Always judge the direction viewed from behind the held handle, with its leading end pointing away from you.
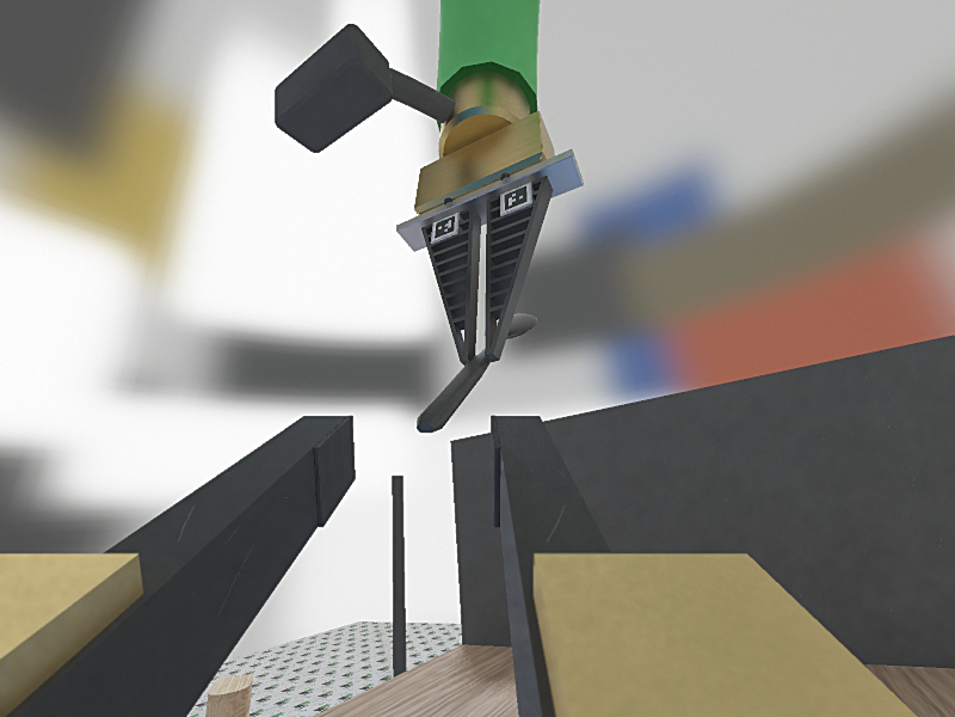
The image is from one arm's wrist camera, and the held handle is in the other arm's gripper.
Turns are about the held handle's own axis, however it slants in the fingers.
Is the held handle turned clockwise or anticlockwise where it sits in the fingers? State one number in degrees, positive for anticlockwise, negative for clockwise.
10.2
